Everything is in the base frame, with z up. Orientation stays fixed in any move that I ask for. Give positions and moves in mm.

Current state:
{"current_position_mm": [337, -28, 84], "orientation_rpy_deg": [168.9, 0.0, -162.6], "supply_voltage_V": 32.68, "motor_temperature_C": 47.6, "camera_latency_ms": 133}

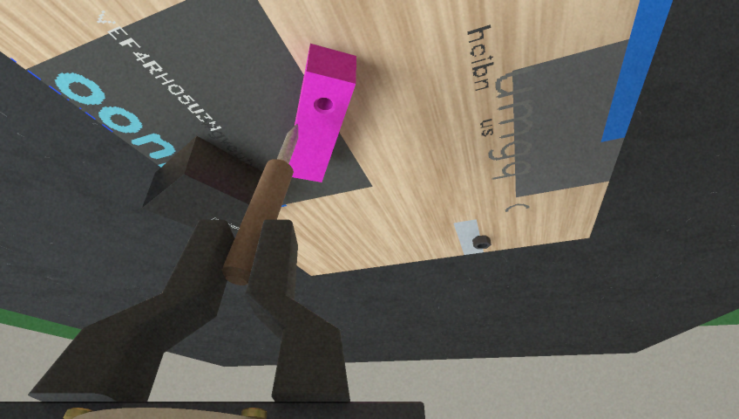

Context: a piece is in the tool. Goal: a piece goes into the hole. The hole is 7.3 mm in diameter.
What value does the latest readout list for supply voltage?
32.68 V
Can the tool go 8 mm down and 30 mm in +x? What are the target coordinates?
[367, -28, 76]
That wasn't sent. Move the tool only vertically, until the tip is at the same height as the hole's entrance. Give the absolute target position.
[337, -28, 74]
